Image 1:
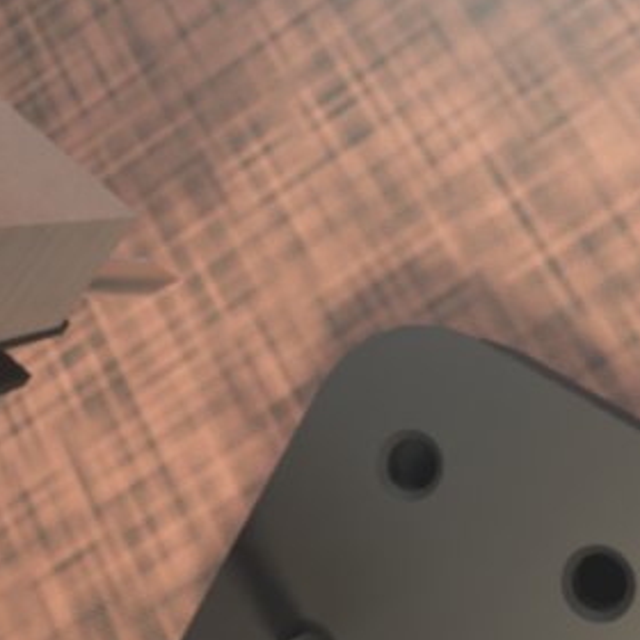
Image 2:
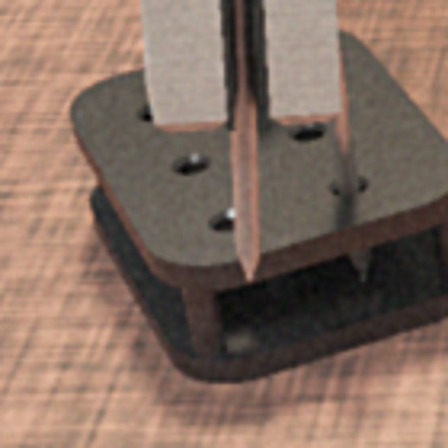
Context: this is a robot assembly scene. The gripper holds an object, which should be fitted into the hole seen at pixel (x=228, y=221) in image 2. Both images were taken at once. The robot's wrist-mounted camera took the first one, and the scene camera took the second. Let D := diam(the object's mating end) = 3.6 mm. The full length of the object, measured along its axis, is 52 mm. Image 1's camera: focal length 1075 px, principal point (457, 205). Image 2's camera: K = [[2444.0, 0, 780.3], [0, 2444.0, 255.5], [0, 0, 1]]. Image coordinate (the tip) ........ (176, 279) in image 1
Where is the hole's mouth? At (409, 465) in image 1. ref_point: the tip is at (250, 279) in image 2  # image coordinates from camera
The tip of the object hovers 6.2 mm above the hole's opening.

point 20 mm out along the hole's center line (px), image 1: (331, 477)
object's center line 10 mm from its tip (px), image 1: (111, 276)
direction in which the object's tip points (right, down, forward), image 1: [0.32, 0.09, 0.94]
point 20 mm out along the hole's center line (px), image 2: (207, 110)
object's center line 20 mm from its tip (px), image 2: (244, 159)
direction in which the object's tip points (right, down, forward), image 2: [-0.08, 0.85, 0.52]
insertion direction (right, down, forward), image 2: [0.03, 0.83, 0.55]
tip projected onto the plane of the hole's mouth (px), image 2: (256, 314)
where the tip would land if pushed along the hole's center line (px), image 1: (207, 286)
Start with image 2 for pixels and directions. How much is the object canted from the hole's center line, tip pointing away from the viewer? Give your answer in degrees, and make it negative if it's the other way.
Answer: 0
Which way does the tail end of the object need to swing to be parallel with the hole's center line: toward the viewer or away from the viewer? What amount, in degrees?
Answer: 0 degrees
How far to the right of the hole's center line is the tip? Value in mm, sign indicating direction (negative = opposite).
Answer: 1.5
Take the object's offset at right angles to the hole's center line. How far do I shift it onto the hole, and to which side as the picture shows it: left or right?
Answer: 1.5 mm to the left
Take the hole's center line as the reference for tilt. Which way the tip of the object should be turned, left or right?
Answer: It should be turned to the right.
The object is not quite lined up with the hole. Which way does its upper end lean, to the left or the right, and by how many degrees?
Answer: To the right, 7°
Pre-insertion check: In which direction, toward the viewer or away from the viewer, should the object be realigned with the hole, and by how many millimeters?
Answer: Away from the viewer, 27.4 mm
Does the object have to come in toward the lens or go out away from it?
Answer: out
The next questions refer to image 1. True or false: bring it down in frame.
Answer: True
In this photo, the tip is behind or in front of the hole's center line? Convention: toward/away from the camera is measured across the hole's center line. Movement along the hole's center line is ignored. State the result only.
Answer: behind
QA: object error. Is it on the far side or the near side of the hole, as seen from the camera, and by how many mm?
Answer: Far side, 22.9 mm
